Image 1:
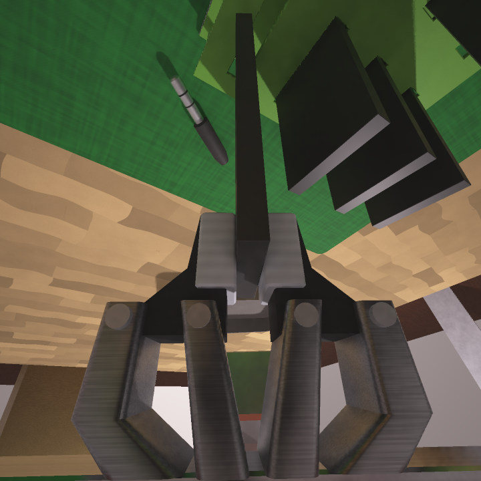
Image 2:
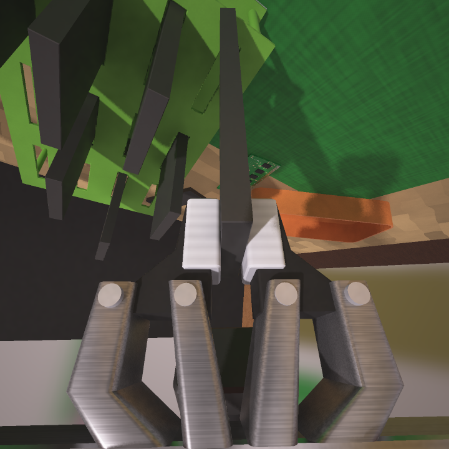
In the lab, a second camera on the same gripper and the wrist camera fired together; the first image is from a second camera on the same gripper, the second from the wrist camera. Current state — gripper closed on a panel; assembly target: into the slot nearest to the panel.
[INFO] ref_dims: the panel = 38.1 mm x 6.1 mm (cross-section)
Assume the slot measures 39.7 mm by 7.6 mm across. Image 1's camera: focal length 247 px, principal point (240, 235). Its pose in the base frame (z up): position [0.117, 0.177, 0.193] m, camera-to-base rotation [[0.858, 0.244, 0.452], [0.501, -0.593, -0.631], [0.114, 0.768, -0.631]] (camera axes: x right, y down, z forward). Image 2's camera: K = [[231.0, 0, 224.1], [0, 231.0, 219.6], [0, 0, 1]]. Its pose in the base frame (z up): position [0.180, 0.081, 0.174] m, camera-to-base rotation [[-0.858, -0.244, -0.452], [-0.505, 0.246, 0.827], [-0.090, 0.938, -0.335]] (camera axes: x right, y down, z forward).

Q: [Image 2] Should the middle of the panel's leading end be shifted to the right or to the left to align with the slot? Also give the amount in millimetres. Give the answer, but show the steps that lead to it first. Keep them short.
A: Leading end at (226, 60), slot at (213, 81)
Gap along the axis ≈ 2.7 mm
Pushed straight in, it lands at (226, 57)
Its miss has a component of 13.1 px to the right
Scale that way ≈ 2.01 px/mm
Offset = 13.1 / 2.01 = 6.5 mm
=> 6.5 mm left

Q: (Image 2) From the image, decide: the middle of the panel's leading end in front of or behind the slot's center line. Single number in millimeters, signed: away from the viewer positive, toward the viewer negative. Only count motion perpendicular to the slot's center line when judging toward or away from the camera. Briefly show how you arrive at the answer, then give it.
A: Image 2: leading end at (226, 60), slot at (213, 81)
Image 1: leading end at (242, 67), slot at (258, 33)
Let g be the gap along the axis, d the offset away from image 2's camera, and s the offset to the right in image 2
s ≈ 6.5 mm
In image 2 it looks -9.0 mm out along the axis: 0.49 g + 0.87 d - 0.04 s = -9.0
In image 1 it looks 10.4 mm out along the axis: 0.37 g - 0.91 d - 0.19 s = 10.4
Solving: g = 2.8 mm, d = -11.6 mm
=> -11.6

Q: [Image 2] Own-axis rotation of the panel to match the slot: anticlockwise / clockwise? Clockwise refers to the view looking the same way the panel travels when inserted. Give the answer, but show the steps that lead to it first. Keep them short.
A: Across its leading end, its midline runs from (219, 60) to (232, 60)
Matched to the slot, that would run from (220, 56) to (231, 63)
So it's rolled about 29° anticlockwise
=> Clockwise
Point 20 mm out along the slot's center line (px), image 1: (261, 58)
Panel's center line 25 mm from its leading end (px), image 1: (243, 102)
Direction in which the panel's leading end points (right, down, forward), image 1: [-0.01, -0.87, 0.49]
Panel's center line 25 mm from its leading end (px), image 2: (227, 92)
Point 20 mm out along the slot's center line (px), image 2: (212, 106)
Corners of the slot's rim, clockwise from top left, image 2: (226, 38), (240, 48), (202, 114), (190, 108)
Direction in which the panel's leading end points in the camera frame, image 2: [-0.01, -0.87, 0.49]
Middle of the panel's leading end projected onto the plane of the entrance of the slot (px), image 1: (242, 64)

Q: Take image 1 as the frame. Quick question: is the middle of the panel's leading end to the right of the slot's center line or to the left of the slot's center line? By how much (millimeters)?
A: 7.9 mm left

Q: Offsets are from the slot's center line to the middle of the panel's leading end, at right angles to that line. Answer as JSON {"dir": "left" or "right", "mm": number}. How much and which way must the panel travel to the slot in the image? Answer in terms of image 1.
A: {"dir": "right", "mm": 7.9}
